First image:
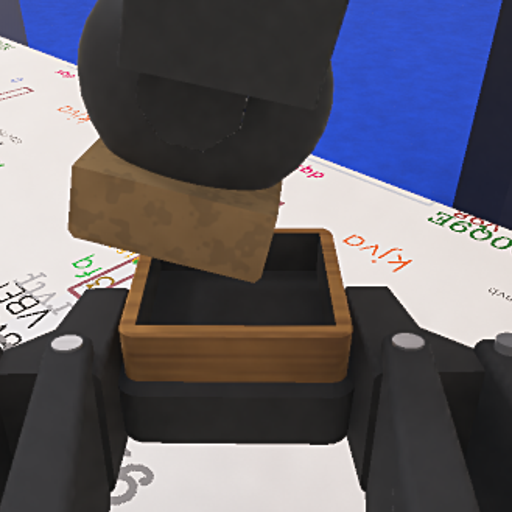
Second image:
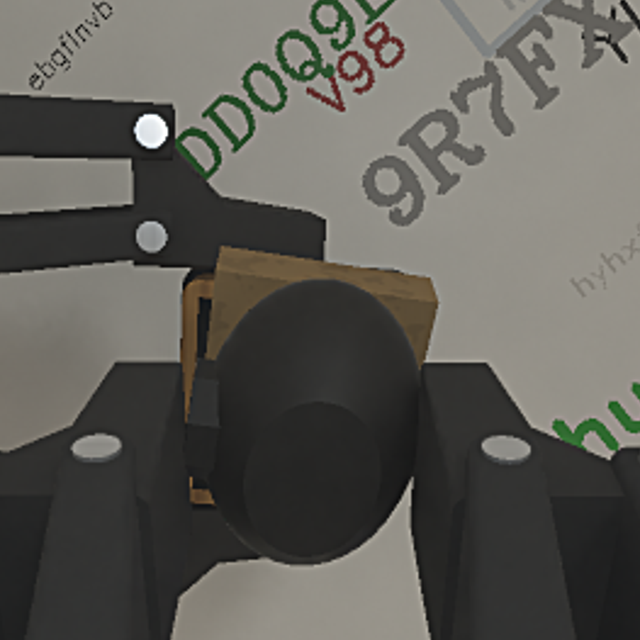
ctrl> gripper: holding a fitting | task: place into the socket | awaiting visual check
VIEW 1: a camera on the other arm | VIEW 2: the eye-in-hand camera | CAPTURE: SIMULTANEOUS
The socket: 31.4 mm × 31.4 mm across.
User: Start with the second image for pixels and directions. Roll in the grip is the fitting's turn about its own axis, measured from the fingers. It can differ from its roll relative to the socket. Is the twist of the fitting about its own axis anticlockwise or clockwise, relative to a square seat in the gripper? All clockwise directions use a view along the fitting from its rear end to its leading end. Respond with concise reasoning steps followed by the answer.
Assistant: Across its leading end, its midline runs from (215, 340) to (403, 367)
Square in the fingers, that would run from (215, 354) to (404, 354)
So it's rolled about 9° clockwise
Answer: clockwise
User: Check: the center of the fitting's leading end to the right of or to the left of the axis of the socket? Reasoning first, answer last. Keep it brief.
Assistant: Leading end at (310, 354), socket at (293, 402)
Gap along the axis ≈ 8.5 mm
Pushed straight in, it lands at (310, 344)
Its miss has a component of 17.5 px to the right
Scale that way ≈ 6.32 px/mm
Offset = 17.5 / 6.32 = 2.8 mm
Answer: right
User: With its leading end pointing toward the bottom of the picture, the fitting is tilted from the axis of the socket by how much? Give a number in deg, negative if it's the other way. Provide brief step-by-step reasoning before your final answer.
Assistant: Leading end at (310, 354)
30 mm back along its center line: (311, 454)
If it were straight, that would be at (306, 401)
The difference has a component of 54.6 px toward the bottom of the picture
At about 7.99 px/mm, that's 54.6 / 7.99 = 6.8 mm
Its rear end leans asin(6.8 / 30) = 13° that way, so its leading end points toward the top of the picture
Answer: -13
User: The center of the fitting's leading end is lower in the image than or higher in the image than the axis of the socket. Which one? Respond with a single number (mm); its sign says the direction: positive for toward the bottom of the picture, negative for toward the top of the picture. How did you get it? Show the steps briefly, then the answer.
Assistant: Leading end at (310, 354), socket at (293, 402)
Gap along the axis ≈ 8.5 mm
Pushed straight in, it lands at (310, 344)
Its miss has a component of 58.5 px toward the top of the picture
Scale that way ≈ 6.22 px/mm
Offset = 58.5 / 6.22 = 9.4 mm
Answer: -9.4
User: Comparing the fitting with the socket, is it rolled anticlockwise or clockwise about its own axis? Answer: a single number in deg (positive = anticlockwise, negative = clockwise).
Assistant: -5
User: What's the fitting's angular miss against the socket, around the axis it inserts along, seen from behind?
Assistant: 5 degrees clockwise
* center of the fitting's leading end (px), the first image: (180, 223)
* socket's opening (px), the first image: (236, 274)
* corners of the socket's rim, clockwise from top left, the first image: (157, 233), (319, 232), (336, 325), (134, 325)
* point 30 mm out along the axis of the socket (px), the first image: (235, 93)
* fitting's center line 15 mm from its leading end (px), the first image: (196, 135)
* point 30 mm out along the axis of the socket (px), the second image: (286, 456)
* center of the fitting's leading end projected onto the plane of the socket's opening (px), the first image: (183, 267)
